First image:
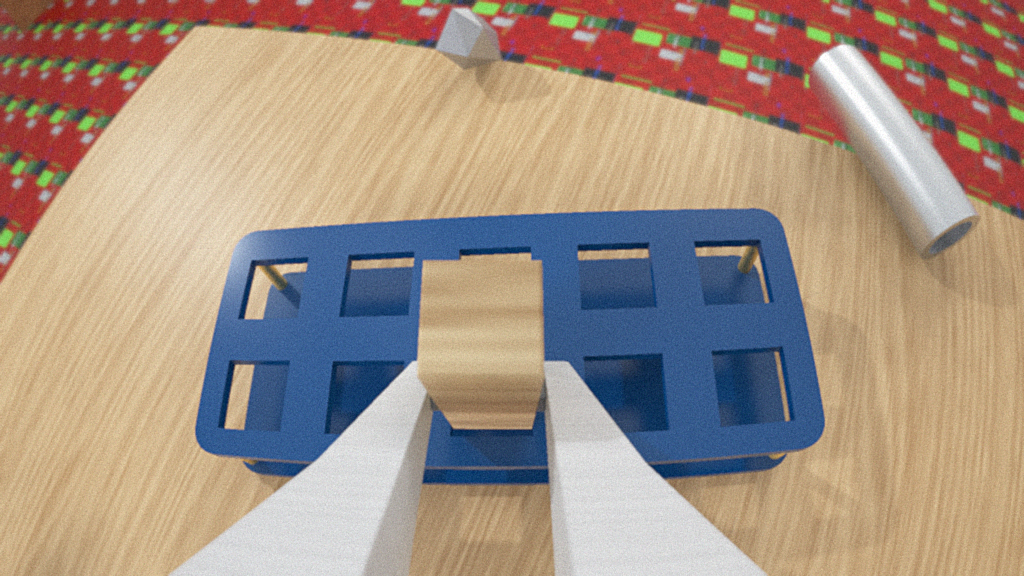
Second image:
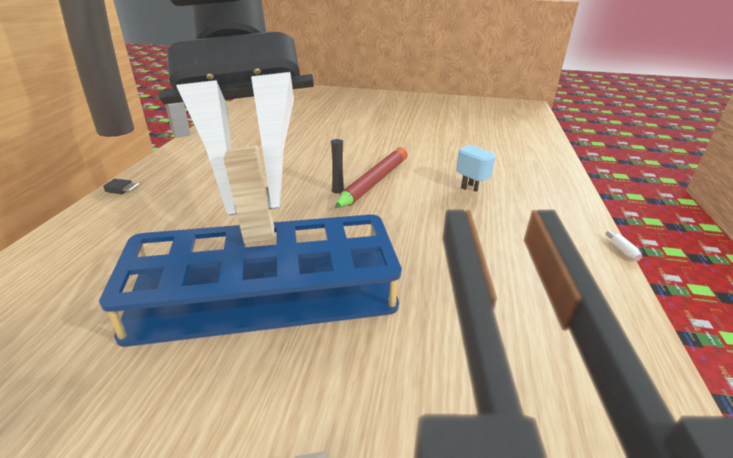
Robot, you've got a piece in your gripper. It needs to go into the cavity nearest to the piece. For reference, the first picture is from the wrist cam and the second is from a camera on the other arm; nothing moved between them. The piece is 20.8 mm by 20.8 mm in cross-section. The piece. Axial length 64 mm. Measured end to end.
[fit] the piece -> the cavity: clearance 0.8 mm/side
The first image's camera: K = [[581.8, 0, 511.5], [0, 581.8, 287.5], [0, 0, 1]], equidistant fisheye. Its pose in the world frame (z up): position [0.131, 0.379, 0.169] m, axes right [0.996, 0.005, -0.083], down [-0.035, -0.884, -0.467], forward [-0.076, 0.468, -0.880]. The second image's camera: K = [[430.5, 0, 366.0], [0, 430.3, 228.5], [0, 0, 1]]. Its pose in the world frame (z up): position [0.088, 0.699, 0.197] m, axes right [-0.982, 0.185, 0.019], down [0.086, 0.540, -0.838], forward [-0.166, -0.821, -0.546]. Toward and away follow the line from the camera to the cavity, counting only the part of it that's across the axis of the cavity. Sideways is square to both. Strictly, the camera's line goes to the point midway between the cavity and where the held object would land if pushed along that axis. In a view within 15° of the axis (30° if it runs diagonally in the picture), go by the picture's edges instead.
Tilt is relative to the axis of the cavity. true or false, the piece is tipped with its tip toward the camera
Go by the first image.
false
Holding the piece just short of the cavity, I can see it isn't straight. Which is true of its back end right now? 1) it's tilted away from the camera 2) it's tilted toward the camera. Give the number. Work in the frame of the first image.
2
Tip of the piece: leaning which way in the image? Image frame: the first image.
Left
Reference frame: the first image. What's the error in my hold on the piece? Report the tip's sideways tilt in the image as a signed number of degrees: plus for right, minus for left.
-2°
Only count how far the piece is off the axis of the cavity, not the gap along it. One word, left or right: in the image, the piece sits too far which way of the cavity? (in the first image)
right
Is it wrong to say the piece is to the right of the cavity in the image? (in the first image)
No
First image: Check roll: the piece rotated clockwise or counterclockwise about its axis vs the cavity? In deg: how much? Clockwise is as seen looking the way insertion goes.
0 degrees
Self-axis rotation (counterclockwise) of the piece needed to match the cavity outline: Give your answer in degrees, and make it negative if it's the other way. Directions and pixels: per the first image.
0
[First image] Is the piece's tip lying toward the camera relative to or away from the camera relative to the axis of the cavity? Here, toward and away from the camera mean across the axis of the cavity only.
away
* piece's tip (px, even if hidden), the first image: [493, 391]
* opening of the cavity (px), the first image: [491, 396]
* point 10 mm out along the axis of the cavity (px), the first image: [487, 385]
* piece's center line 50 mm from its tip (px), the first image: [484, 340]
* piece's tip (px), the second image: [259, 235]
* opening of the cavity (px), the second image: [260, 237]
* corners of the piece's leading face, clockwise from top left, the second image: [247, 231], [273, 227], [273, 239], [245, 244]
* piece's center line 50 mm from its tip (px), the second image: [245, 171]
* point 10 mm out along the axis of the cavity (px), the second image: [259, 225]
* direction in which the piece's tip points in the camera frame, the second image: [0.08, 0.88, 0.46]
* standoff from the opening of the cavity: 2 mm
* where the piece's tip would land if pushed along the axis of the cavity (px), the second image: [260, 237]
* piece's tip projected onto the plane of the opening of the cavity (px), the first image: [493, 393]
